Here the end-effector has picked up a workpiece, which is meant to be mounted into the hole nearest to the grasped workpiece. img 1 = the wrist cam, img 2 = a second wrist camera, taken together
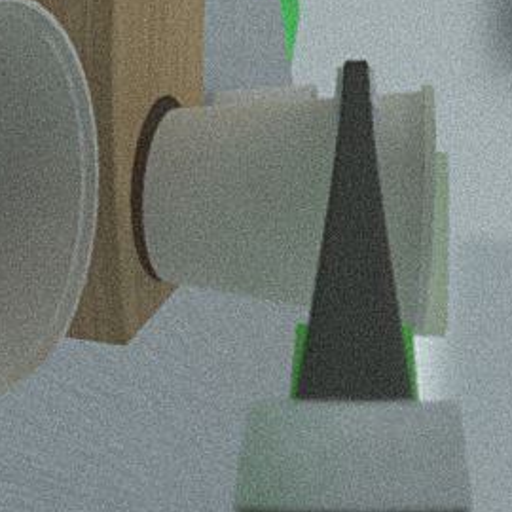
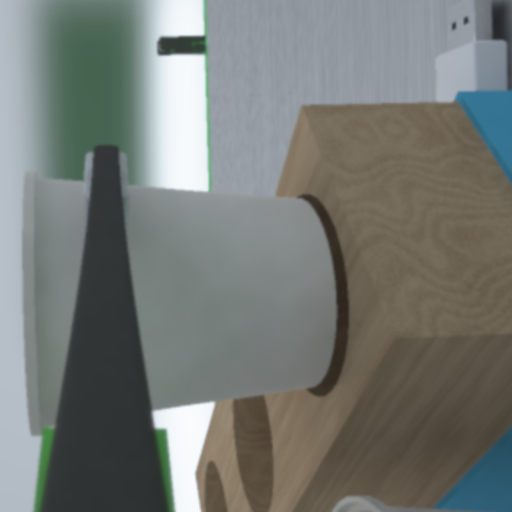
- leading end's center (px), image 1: (174, 195)
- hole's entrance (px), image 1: (165, 188)
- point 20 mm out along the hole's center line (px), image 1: (250, 193)
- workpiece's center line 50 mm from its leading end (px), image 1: (397, 207)
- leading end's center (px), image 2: (299, 291)
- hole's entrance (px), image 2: (308, 293)
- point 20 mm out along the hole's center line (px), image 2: (214, 296)
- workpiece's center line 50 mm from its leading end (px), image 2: (61, 299)
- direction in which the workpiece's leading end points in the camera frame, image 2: [1.00, -0.03, 0.05]
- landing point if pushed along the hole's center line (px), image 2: (310, 291)
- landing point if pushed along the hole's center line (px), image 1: (165, 194)
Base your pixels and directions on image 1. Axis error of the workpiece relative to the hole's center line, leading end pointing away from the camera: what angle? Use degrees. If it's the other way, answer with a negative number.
0
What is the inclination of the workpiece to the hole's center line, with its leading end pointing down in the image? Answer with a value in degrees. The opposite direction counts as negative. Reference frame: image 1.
0
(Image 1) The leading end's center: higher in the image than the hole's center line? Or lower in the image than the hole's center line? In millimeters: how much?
lower, 1.4 mm
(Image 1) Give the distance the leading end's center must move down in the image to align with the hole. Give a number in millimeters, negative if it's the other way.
-1.4
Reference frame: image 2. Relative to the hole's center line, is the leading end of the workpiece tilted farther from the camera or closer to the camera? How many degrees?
0 deg
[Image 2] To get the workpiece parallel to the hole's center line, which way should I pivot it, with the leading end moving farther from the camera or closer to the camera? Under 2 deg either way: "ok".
ok
